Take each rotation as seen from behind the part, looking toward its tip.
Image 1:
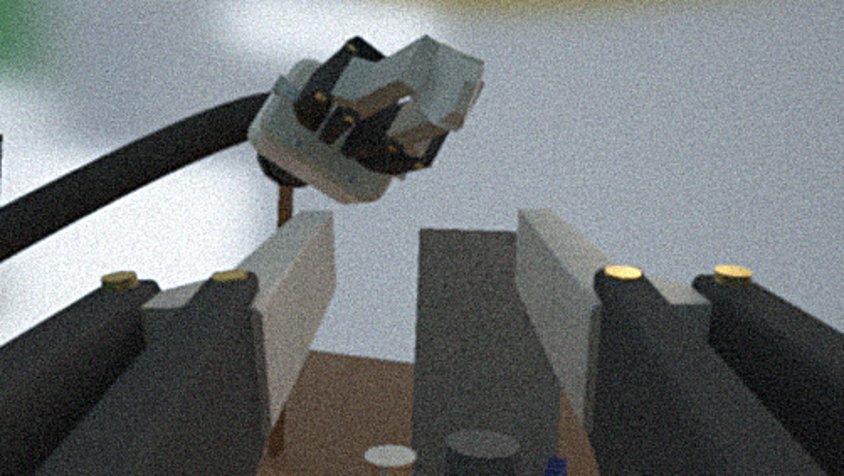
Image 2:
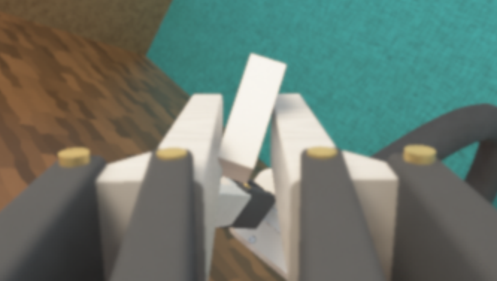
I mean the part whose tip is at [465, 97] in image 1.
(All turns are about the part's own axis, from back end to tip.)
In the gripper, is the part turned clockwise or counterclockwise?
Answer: clockwise
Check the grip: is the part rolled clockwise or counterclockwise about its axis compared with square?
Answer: clockwise
